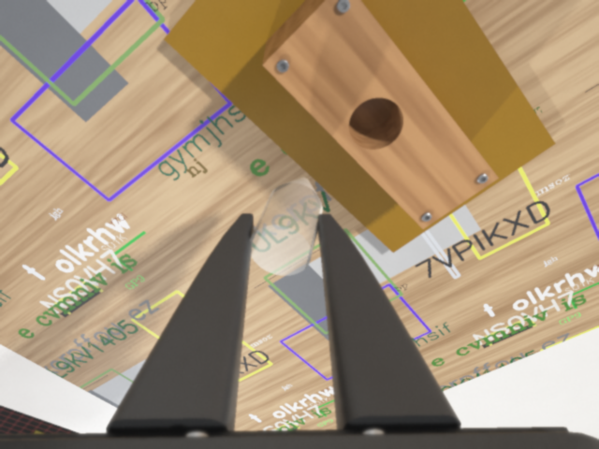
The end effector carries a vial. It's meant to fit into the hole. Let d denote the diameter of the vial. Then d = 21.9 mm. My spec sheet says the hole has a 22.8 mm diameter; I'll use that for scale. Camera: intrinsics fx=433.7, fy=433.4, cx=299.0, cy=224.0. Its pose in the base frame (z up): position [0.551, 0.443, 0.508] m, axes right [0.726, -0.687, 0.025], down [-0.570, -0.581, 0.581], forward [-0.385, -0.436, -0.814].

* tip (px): x=303, y=182
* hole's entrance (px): x=376, y=124
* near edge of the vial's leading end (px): x=301, y=177
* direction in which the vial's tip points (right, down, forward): [0.17, -0.56, 0.81]
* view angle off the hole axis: 25°
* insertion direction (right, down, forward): [-0.02, -0.58, 0.81]
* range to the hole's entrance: 18.8 cm
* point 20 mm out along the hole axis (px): x=384, y=145
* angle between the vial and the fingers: 11°
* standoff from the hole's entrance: 7.3 mm
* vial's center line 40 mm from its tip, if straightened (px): x=306, y=239
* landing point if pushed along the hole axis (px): x=302, y=174

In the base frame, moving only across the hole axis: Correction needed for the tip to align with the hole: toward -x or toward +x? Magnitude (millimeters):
+x, 38.1 mm

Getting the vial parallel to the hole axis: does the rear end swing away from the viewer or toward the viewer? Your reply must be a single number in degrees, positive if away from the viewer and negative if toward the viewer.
3

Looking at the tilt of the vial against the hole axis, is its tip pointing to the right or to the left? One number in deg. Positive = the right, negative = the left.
11

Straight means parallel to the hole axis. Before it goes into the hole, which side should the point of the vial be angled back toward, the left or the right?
It should be angled back toward the left.

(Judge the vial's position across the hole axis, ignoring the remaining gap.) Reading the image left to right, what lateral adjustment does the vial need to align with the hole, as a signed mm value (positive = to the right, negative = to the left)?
+35.2 mm

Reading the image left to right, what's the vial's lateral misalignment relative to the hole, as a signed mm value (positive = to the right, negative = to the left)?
-35.2 mm

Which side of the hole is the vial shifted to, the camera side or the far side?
The far side, 15.1 mm.

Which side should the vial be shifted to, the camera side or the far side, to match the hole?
The camera side, 15.1 mm.

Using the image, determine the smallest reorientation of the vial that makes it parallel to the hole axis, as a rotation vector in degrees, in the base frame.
[8, 8, 0]

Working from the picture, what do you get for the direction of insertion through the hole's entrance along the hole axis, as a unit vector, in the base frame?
[0.00, 0.00, -1.00]
